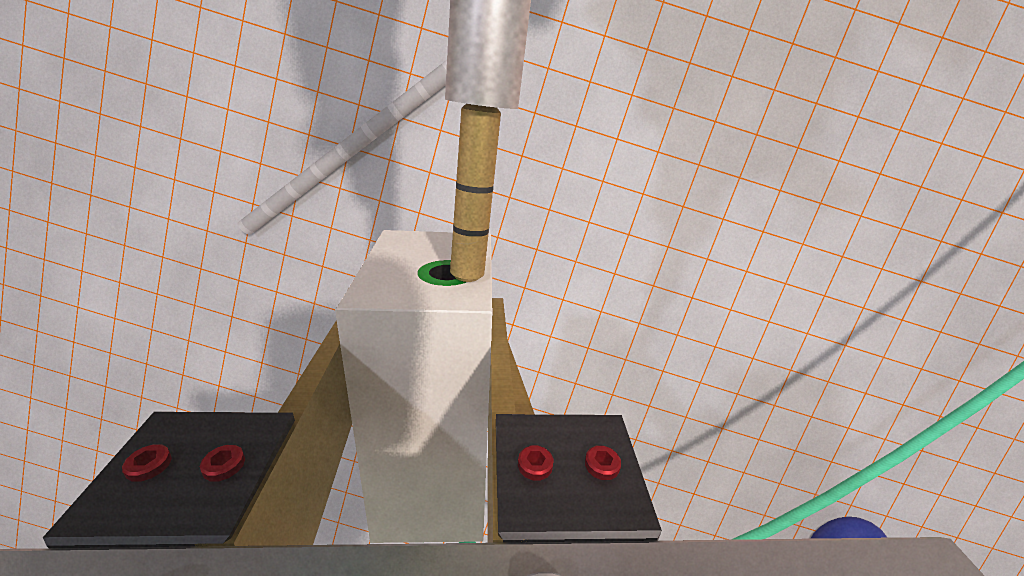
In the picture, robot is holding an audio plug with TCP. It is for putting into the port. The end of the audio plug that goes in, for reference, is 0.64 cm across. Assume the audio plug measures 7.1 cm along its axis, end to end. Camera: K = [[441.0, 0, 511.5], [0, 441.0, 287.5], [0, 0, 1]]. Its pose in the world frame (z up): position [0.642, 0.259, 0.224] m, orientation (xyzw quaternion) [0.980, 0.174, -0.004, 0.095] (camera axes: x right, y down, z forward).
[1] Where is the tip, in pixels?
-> (466, 276)

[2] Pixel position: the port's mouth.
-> (447, 272)

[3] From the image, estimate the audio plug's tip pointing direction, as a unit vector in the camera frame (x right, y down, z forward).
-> [-0.12, 0.90, 0.41]

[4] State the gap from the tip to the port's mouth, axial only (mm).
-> 0.3 mm

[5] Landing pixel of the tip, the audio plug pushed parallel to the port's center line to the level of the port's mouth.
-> (466, 278)

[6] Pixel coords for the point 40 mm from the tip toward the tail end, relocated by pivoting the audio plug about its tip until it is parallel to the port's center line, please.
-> (469, 28)

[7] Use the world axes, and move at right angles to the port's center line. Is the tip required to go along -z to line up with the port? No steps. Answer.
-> yes

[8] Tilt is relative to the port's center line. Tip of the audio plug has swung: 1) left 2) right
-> 1

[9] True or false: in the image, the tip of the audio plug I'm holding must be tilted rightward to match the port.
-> True

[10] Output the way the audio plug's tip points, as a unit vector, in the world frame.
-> [0.21, -0.95, -0.24]

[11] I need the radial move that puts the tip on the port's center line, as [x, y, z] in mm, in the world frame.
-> [-4.1, -0.6, -1.9]

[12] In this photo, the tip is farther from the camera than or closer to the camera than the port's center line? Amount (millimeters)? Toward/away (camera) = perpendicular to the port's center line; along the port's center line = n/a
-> closer, 2.6 mm

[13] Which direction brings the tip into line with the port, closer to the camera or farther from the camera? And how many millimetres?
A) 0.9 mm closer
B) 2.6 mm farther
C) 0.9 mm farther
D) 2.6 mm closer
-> B

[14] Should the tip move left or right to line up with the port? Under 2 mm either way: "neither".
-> left

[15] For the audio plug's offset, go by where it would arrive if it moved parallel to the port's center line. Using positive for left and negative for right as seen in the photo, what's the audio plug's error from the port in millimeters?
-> -3.7 mm

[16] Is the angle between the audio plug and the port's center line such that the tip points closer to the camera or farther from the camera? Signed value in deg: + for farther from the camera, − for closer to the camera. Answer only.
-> -2

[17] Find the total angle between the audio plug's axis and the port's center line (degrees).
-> 5°
